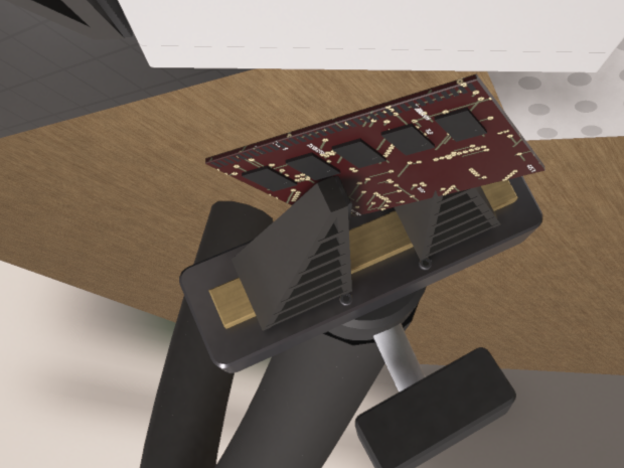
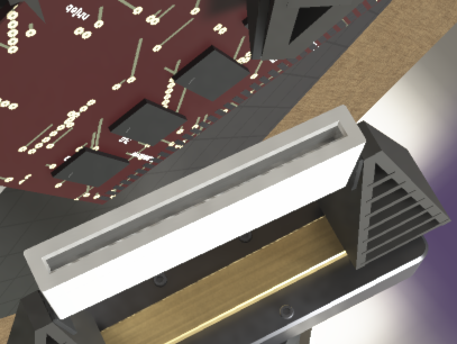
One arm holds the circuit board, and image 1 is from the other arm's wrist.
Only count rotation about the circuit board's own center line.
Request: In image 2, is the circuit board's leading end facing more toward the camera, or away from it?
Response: Away
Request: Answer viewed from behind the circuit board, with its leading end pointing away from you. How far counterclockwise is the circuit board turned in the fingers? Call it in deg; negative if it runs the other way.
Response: 25
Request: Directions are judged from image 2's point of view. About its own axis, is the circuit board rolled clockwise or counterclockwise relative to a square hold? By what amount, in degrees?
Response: Counterclockwise, 25°
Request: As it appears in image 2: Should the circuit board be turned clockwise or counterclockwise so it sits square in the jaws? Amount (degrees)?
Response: Clockwise, 25°
